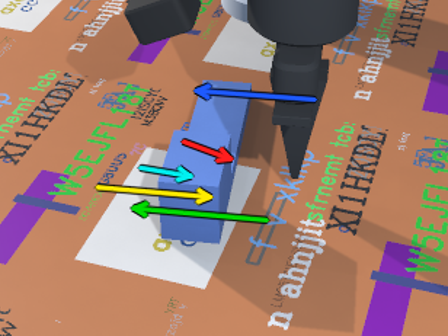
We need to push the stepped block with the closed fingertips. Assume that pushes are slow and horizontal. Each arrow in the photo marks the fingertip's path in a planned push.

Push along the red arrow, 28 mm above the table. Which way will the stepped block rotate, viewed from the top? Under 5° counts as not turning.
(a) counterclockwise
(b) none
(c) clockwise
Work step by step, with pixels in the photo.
The push goes from (183, 141) to (230, 159).
In the photo, it goes mostly right.
The center of mass is at (204, 164). Projected to the push's height, it's at (204, 149).
The push's line passes through the center of mass.
Pushing right, through the center of mass, slides it with almost no turn.
Answer: b
